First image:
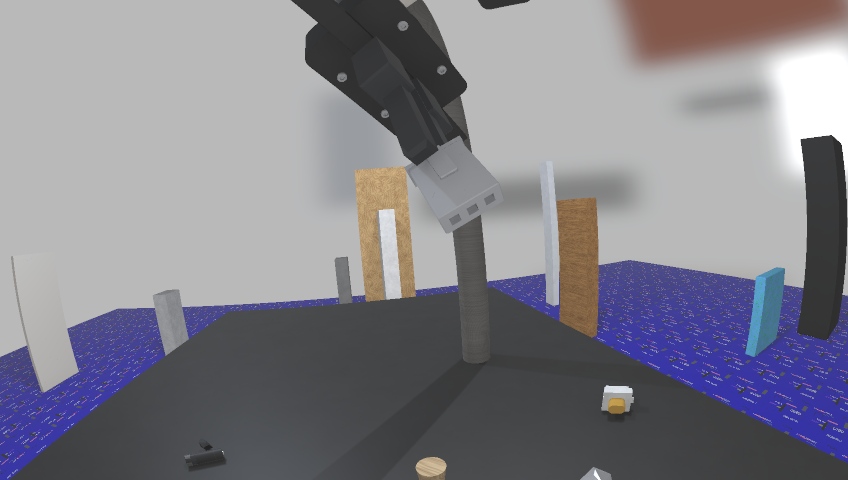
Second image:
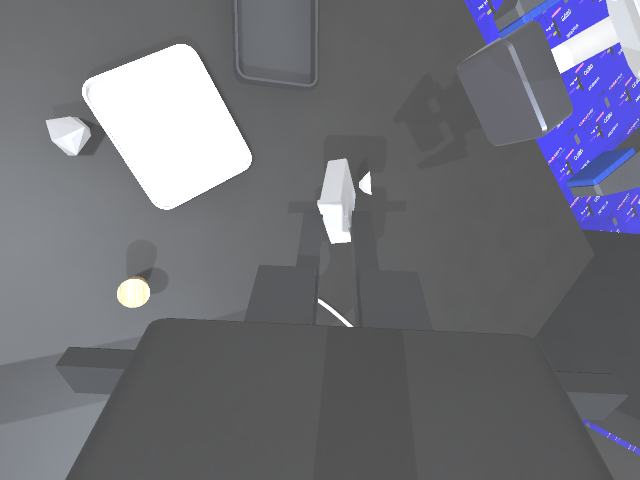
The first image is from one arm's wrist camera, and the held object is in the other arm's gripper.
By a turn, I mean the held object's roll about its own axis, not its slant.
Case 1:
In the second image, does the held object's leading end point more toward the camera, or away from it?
Away
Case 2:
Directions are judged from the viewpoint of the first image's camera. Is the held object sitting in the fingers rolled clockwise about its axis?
Yes
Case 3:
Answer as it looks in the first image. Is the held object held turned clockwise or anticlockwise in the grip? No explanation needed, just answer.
Clockwise
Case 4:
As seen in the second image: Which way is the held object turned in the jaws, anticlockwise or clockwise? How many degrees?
16.1 degrees anticlockwise
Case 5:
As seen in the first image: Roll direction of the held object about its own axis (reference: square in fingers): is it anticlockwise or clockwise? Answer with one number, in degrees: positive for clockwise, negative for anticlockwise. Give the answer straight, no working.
+16.1
